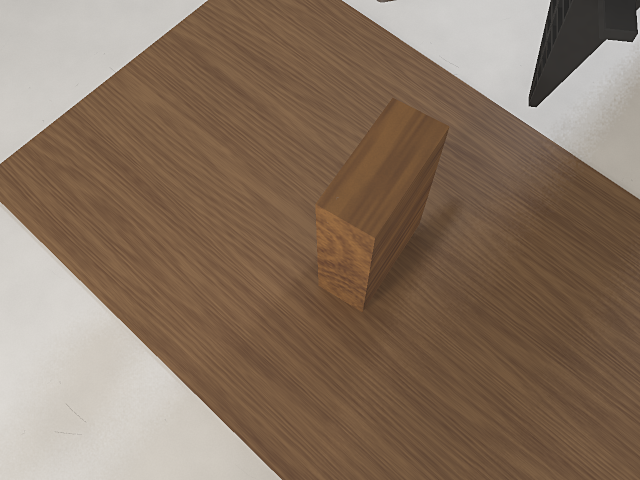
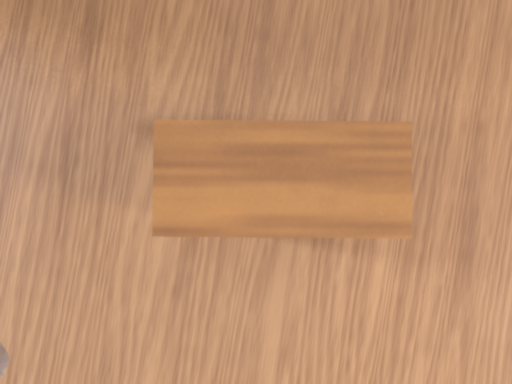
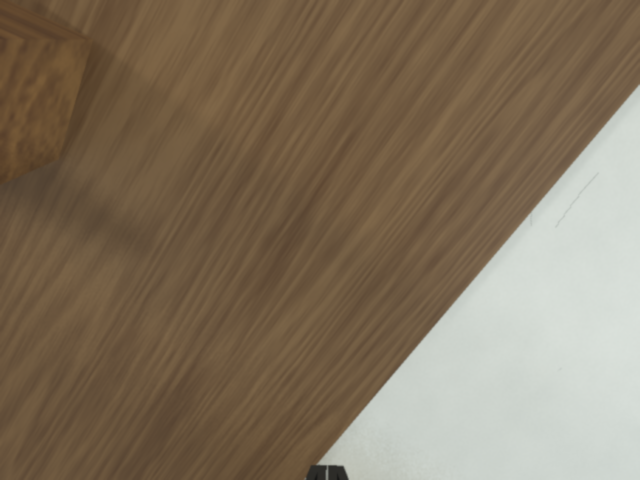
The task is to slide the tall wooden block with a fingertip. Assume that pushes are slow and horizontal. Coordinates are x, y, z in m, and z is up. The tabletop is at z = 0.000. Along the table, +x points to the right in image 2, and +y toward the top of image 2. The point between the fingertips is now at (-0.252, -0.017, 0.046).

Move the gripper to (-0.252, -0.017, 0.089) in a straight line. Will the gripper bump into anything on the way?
No.
